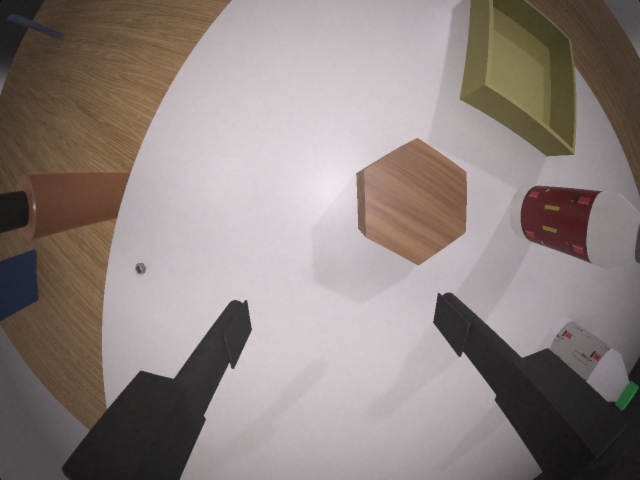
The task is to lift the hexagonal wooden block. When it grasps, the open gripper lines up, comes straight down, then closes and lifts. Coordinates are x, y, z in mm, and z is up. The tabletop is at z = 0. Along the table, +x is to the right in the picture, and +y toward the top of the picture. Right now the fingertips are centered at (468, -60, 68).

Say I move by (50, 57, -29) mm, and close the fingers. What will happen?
The fingers miss it, and close on air.

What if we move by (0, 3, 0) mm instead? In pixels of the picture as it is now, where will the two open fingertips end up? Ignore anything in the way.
(249, 309) and (436, 302)

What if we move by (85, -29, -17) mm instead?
(398, 340) and (513, 320)

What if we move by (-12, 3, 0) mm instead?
(227, 308) and (415, 304)

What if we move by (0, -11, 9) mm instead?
(248, 343) and (437, 334)
